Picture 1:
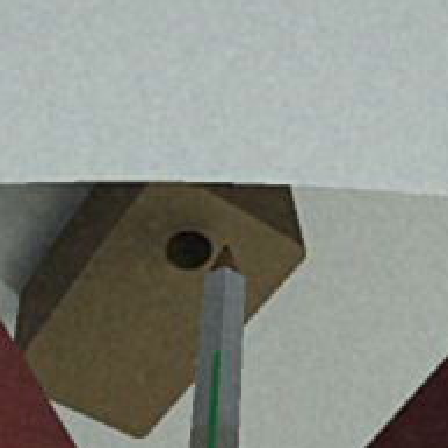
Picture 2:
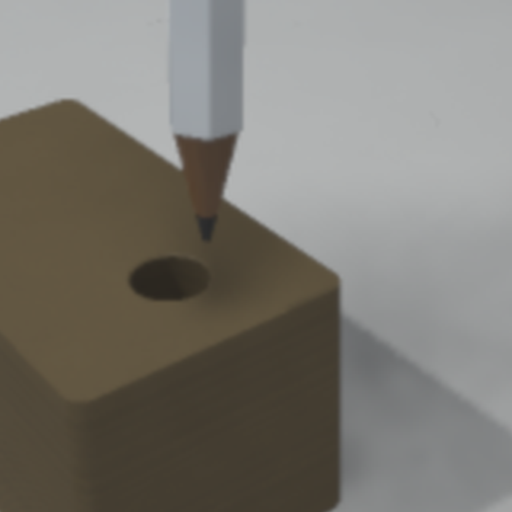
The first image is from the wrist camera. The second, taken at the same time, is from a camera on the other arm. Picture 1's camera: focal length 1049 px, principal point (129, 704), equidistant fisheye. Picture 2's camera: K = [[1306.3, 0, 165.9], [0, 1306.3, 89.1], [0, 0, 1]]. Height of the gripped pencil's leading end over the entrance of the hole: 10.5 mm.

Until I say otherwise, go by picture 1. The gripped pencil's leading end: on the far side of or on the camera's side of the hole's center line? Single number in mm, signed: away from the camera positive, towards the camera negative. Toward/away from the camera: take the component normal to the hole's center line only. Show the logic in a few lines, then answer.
Picture 1: leading end at (225, 246), hole at (188, 250)
Picture 2: leading end at (206, 240), hole at (170, 276)
Let g be the gap along the axis, d the offset away from picture 1's camera, and s the offset to the right in picture 1
s ≈ 7.5 mm
In picture 1 it looks -0.4 mm out along the axis: 0.54 g + 0.84 d - 0.03 s = -0.4
In picture 2 it looks 3.7 mm out along the axis: 0.84 g + 0.18 d - 0.52 s = 3.7
Solving: g = 10.5 mm, d = -7.0 mm
Answer: -7.0

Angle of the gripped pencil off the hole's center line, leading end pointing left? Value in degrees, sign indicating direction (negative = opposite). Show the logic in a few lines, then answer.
Leading end at (225, 246)
50 mm back along its center line: (215, 414)
If it were straight, that would be at (246, 415)
The difference has a component of 30.4 px left
At about 6.26 px/mm, that's 30.4 / 6.26 = 4.9 mm
Its back end leans asin(4.9 / 50) = 6° that way, so its leading end points right
Answer: -6
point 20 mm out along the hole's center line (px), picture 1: (192, 306)
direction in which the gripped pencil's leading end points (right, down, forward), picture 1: [0.10, -0.84, 0.53]
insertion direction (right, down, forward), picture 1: [0.00, -0.84, 0.54]
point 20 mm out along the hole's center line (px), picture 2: (160, 126)
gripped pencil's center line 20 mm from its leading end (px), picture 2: (205, 67)
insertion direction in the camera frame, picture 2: [0.05, 0.90, 0.43]
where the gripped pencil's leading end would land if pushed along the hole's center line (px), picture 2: (210, 320)
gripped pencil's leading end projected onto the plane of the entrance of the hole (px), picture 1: (222, 219)
